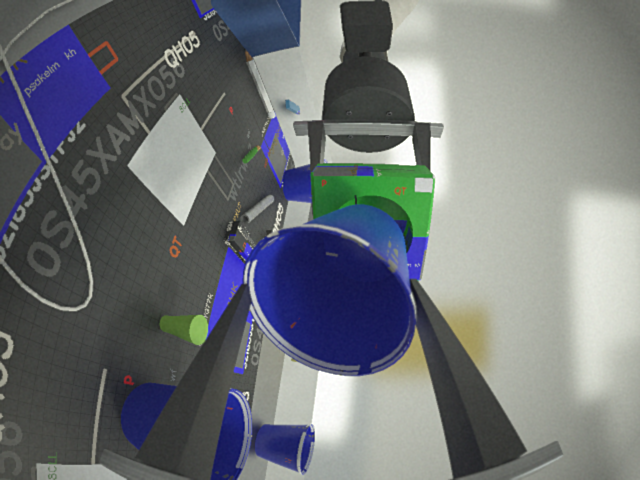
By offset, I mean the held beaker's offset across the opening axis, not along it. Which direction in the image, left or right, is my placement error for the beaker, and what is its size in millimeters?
Left, 5.6 mm
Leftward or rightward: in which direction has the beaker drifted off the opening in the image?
Leftward
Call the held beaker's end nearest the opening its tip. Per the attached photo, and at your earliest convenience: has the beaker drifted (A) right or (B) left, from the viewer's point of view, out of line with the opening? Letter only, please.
B
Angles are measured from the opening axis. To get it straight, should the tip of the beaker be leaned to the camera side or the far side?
Lean it 3° to the camera side.
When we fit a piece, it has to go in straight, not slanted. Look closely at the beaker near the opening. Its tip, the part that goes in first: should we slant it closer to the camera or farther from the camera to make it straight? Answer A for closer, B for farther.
A
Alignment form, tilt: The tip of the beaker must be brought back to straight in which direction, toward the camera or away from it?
The tip must be brought back 3° toward the camera.
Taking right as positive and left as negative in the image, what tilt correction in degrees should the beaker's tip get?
-14°
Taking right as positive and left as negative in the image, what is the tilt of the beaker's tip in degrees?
14°
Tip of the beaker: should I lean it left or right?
Left.
